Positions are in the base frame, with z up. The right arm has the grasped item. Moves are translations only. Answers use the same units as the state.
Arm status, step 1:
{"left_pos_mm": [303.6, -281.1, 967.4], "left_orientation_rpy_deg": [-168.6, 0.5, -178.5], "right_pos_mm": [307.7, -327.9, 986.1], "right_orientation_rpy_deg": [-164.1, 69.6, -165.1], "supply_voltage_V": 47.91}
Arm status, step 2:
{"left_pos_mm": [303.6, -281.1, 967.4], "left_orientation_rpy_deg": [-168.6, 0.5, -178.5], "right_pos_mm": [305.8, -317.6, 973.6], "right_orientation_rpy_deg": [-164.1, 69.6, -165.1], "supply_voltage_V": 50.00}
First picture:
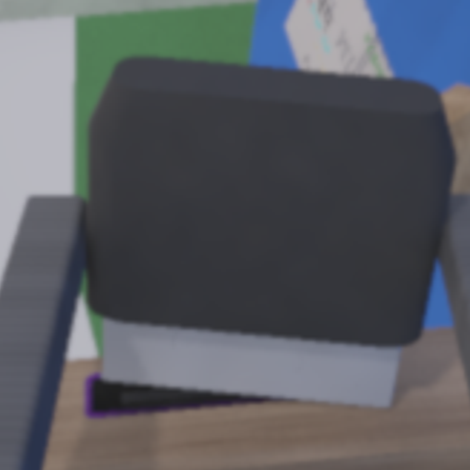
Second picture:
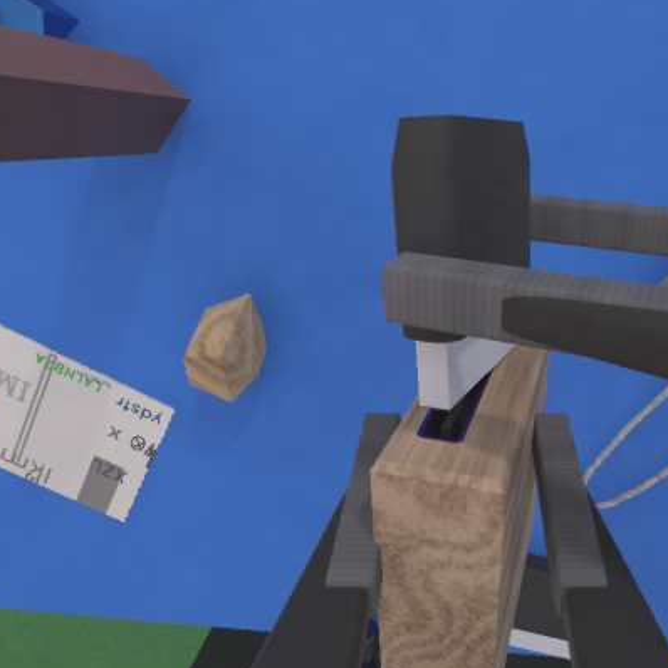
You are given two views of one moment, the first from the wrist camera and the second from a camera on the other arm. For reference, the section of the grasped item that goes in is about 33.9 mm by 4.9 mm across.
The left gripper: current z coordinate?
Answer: 967.4 mm
